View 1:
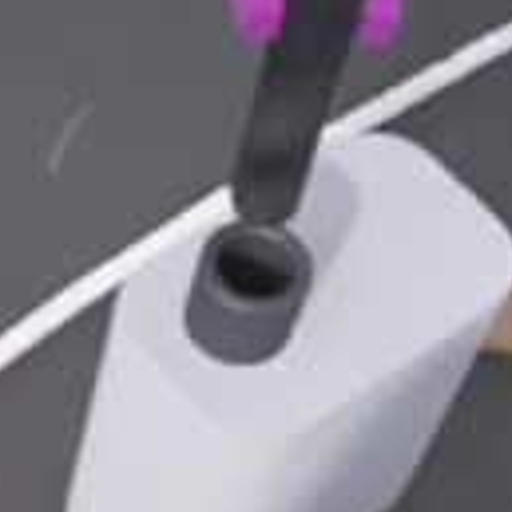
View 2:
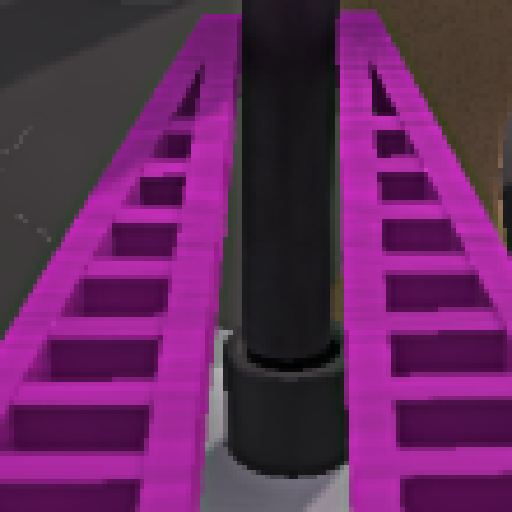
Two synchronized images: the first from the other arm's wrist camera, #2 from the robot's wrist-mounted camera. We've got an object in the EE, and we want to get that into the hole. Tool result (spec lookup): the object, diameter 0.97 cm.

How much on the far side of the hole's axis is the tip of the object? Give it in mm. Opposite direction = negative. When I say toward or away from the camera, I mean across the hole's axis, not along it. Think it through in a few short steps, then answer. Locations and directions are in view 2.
View 2: tip at (286, 336), hole at (291, 344)
View 1: tip at (263, 197), hole at (256, 263)
Let g be the gap along the axis, d the offset away from view 2's camera, and s the offset to the right in view 2
s ≈ -0.5 mm
In view 2 it looks 0.8 mm out along the axis: 0.86 g + 0.5 d = 0.8
In view 1 it looks 8.3 mm out along the axis: 0.63 g - 0.73 d - 0.27 s = 8.3
Solving: g = 4.9 mm, d = -6.9 mm
=> -6.9
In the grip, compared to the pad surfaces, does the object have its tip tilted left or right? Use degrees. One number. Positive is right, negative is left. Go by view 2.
-2
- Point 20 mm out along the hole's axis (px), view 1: (290, 165)
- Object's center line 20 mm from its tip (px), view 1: (294, 94)
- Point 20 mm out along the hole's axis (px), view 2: (288, 183)
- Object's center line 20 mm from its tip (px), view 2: (287, 168)
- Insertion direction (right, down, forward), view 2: [-0.03, 0.90, 0.43]
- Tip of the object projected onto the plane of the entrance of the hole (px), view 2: (287, 376)
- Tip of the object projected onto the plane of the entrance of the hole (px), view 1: (256, 221)
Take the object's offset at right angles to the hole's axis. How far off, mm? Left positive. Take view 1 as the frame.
1.9 mm
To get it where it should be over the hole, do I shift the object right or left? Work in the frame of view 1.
right
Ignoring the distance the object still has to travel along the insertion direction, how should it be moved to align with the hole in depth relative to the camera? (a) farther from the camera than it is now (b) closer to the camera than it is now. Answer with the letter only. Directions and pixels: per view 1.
b
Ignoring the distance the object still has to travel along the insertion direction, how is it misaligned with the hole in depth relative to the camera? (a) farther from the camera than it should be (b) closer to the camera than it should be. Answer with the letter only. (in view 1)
a
